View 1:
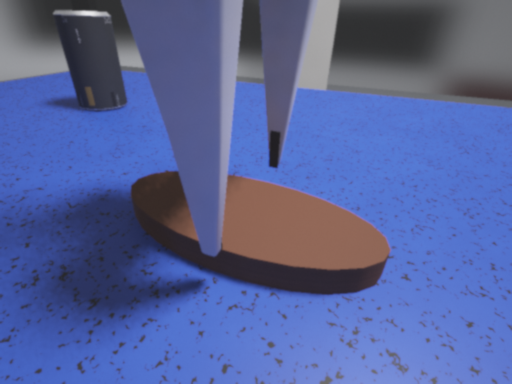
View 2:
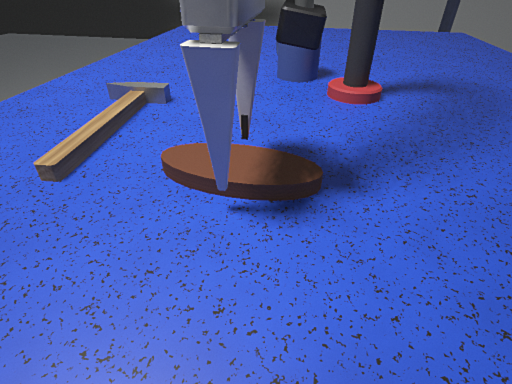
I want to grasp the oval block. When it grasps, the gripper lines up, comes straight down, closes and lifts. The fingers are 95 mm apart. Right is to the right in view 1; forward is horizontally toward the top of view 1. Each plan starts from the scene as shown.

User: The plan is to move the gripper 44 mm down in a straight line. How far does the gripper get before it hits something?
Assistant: About 24 mm

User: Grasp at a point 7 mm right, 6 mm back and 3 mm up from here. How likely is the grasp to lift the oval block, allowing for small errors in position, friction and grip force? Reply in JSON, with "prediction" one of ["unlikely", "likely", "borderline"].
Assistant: {"prediction": "unlikely"}

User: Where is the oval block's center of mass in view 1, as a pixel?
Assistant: (243, 220)

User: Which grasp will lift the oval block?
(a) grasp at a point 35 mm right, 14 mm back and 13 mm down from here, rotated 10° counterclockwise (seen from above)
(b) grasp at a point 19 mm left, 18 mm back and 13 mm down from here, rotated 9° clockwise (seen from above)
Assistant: (a)

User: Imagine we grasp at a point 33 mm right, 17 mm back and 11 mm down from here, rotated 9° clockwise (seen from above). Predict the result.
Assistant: It's held firmly, and lifts cleanly.

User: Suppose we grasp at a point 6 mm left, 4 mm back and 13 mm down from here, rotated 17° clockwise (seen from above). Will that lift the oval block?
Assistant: Yes

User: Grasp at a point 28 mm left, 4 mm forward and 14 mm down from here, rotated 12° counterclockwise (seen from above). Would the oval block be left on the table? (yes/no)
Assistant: no

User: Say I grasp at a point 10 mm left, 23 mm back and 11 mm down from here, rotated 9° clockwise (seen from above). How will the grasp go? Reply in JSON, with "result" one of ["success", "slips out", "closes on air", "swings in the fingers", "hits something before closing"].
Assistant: {"result": "hits something before closing"}

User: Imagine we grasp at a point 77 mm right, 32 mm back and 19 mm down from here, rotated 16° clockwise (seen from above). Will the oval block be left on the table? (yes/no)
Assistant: yes

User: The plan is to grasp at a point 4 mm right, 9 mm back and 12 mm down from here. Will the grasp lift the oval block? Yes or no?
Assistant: Yes
